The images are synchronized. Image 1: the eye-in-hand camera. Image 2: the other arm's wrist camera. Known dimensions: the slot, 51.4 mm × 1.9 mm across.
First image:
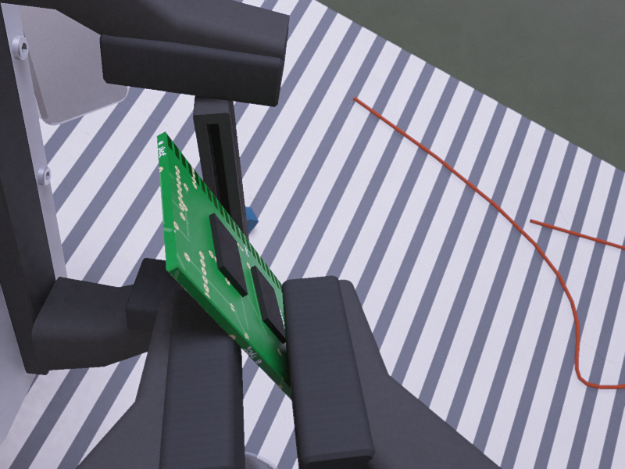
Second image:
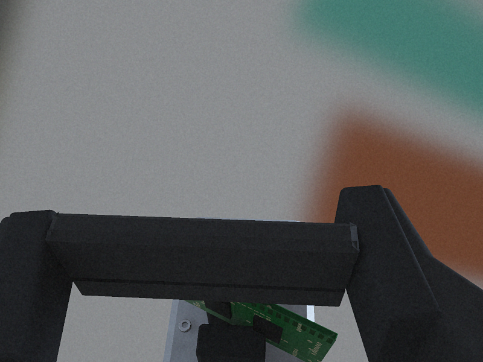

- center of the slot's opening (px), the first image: [228, 240]
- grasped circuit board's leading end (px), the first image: [238, 234]
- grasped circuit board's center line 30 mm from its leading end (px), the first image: [266, 361]
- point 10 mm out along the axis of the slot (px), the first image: [229, 276]
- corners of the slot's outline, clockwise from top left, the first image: [206, 126], [218, 125], [245, 326], [236, 327]
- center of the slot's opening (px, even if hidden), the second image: [210, 287]
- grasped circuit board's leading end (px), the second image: [229, 285]
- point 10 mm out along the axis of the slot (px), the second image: [213, 306]
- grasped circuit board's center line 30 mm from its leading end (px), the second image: [233, 320]
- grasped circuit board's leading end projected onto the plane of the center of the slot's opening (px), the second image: [229, 279]
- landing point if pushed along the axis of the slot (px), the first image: [238, 224]
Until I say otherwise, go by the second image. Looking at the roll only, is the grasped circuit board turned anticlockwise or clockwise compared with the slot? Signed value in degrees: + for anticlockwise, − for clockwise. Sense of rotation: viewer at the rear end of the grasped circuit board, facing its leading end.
23
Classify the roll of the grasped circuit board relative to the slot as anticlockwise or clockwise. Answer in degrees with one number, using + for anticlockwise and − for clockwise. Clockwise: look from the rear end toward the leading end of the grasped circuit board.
23
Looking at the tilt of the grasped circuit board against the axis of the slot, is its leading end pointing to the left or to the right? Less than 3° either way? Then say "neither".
neither
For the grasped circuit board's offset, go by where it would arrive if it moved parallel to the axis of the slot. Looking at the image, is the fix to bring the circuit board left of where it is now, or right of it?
The fix is to bring it left.
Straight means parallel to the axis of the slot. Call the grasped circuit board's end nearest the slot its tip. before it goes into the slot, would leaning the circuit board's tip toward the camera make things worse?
yes
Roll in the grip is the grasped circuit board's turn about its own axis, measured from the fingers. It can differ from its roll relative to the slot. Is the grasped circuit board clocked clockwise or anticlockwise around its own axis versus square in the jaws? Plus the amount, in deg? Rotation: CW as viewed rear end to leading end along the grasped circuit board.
anticlockwise, 23°
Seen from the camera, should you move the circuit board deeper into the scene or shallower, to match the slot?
Shallower
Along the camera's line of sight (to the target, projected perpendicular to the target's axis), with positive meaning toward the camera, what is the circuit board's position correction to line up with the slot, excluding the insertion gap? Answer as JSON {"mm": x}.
{"mm": 1.4}
